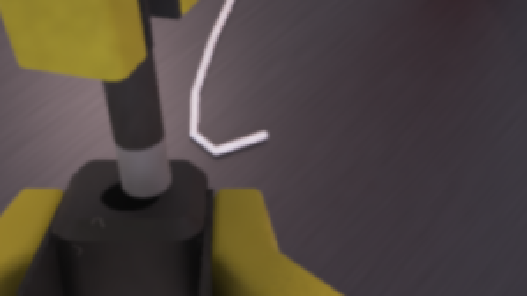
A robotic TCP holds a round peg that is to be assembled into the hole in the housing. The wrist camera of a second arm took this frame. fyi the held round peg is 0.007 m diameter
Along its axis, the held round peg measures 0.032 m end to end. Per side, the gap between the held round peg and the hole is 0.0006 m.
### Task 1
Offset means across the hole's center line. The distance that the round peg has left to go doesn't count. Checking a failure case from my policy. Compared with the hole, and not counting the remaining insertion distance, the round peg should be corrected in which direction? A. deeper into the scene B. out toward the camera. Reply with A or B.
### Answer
B

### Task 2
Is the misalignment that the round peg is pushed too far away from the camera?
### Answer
Yes

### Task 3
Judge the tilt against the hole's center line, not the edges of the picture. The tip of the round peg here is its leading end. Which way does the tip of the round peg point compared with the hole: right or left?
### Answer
Right

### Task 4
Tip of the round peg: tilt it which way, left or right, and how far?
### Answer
4.0° to the left

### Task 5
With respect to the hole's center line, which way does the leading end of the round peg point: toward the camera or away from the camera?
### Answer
Away
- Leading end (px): [146, 181]
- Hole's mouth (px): [130, 195]
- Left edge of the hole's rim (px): [100, 198]
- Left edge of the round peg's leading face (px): [122, 184]
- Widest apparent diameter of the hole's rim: 60 px
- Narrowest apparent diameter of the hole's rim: 30 px
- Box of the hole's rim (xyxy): [100, 181, 160, 211]
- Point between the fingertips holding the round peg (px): [115, 26]
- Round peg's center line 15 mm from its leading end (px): [131, 90]
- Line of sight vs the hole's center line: 58.9°
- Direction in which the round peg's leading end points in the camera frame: [0.05, 0.76, 0.65]

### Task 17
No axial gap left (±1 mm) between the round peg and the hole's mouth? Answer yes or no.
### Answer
Yes
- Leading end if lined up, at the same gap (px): [130, 191]
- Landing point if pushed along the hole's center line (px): [147, 185]
